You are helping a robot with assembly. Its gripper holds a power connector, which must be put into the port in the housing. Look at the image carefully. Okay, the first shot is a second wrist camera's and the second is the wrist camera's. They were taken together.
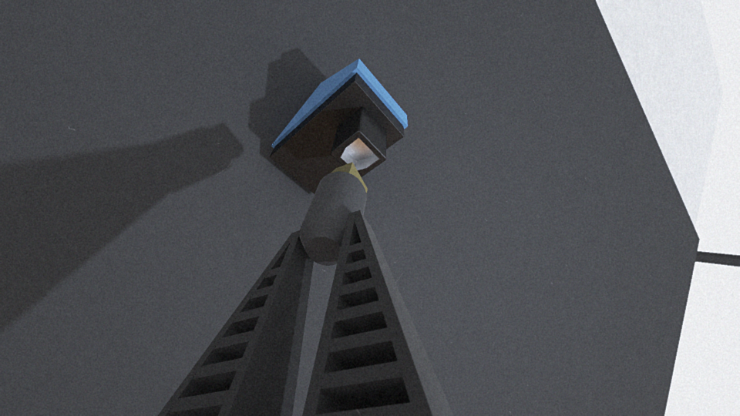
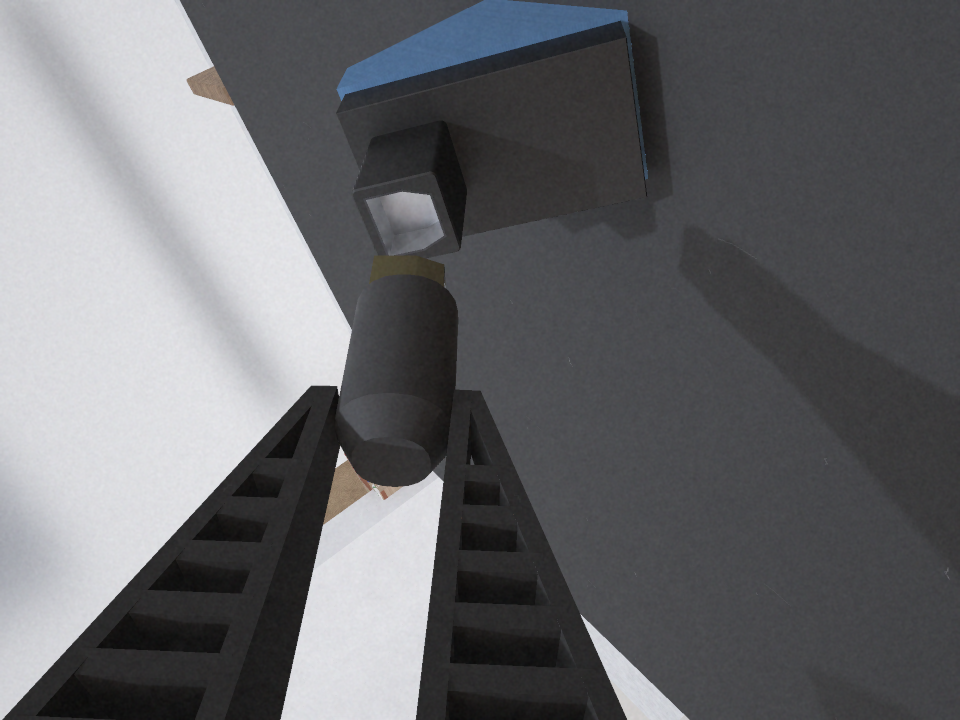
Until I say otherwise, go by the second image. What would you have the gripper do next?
Swing the power connector's tail end 3° left and 4° toward the camera, pivoting on its tip. Turn it 15° counterclockwise, as seen from its tail end. Shift the power connector 3.7 mm left and 1.3 mm toward the camera. Then push it straight in.
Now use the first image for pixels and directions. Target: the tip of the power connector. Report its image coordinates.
[346, 180]
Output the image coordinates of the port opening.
[358, 156]
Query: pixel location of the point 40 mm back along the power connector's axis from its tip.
[328, 239]
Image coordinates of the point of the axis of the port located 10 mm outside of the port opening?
[356, 167]
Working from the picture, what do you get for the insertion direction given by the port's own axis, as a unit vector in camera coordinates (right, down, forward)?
[0.05, -0.65, 0.76]
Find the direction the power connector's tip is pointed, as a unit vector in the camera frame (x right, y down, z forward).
[0.11, -0.61, 0.79]
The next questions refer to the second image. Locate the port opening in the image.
[407, 222]
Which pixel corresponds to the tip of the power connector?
[411, 283]
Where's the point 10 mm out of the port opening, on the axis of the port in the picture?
[402, 245]
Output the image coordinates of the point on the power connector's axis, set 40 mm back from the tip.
[394, 433]
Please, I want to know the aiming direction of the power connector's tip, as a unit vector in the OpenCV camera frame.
[0.01, -0.72, 0.69]
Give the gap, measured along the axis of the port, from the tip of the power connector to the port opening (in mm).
21.3 mm
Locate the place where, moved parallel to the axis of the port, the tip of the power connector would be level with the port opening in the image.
[422, 230]
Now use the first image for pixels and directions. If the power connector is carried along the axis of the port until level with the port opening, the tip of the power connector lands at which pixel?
[350, 155]
